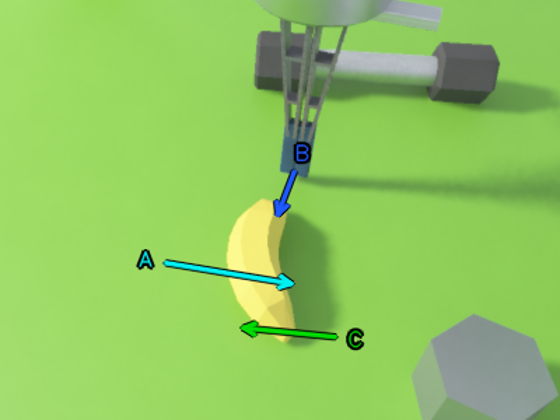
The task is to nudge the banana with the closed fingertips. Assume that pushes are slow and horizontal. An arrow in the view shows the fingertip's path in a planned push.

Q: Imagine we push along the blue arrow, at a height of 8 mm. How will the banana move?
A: It slides along with almost no turn.
